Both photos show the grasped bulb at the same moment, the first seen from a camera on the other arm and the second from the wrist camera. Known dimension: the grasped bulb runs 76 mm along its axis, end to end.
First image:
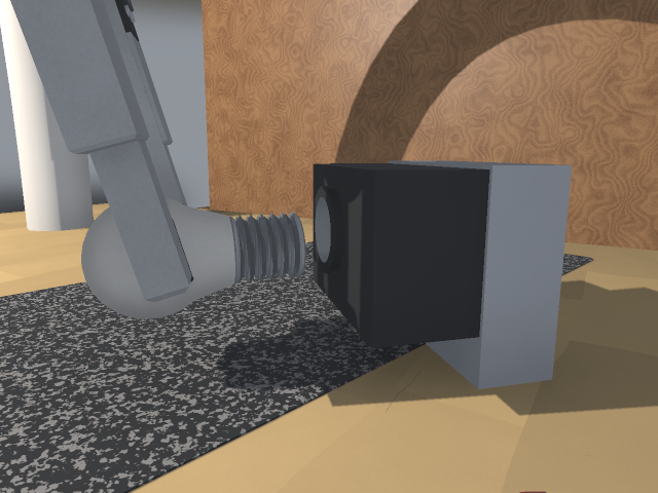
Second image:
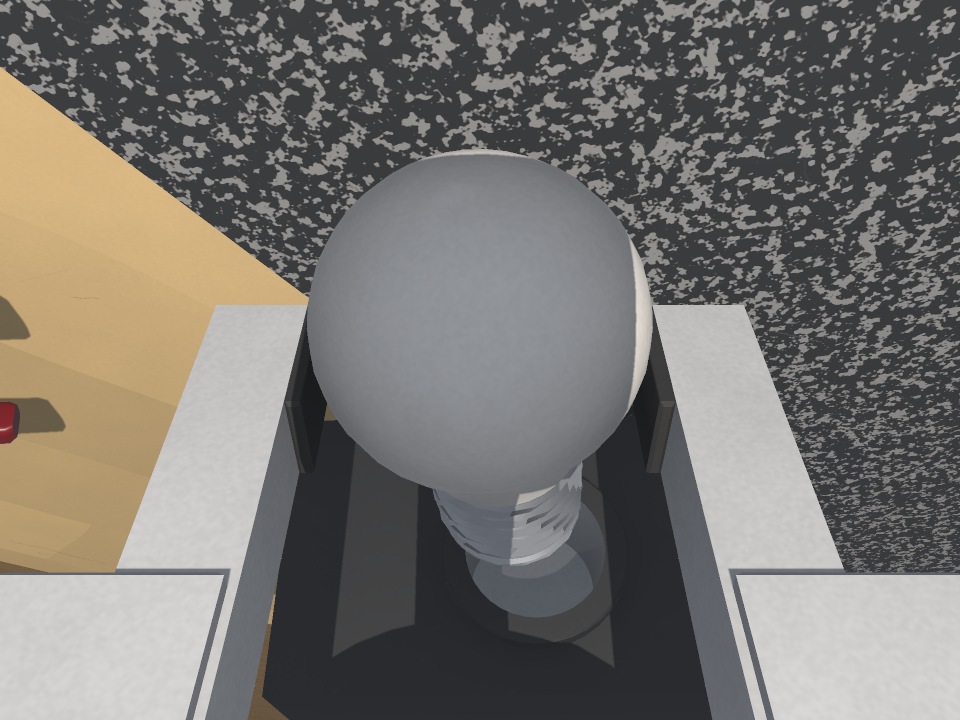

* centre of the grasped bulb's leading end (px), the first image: (297, 244)
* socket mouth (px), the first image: (322, 229)
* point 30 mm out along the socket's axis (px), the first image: (247, 232)
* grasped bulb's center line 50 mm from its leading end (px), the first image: (162, 255)
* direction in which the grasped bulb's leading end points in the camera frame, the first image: [0.95, -0.07, 0.31]
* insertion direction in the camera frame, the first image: [0.97, -0.04, 0.25]
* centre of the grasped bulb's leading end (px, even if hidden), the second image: (511, 501)
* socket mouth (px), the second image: (534, 547)
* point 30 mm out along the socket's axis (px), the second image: (539, 480)
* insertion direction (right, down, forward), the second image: [0.03, 0.55, 0.84]
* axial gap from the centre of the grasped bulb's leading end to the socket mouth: 11.1 mm
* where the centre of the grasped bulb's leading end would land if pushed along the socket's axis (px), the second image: (511, 524)
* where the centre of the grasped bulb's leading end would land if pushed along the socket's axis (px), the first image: (325, 243)

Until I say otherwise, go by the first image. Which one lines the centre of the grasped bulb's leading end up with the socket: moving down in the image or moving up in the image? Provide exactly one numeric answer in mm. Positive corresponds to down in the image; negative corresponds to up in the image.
-5.4

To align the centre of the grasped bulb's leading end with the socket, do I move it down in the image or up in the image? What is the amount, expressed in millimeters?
up, 5.4 mm

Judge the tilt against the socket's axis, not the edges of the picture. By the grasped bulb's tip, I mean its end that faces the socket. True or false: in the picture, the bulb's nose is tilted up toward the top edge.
True

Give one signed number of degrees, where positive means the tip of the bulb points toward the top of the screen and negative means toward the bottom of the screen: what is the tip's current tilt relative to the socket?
2

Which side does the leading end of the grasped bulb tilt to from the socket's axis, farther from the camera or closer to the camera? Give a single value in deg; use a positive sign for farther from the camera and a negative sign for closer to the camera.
+4

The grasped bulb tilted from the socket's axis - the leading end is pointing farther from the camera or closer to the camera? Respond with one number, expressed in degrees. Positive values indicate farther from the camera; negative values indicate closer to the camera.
+4

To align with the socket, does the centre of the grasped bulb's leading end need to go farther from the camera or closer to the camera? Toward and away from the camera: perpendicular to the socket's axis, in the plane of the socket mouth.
farther

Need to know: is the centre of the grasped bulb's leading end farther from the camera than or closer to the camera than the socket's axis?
closer

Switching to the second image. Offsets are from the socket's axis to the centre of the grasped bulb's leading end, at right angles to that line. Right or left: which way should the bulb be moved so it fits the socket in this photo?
right

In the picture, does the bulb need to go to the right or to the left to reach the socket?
It needs to go to the right.
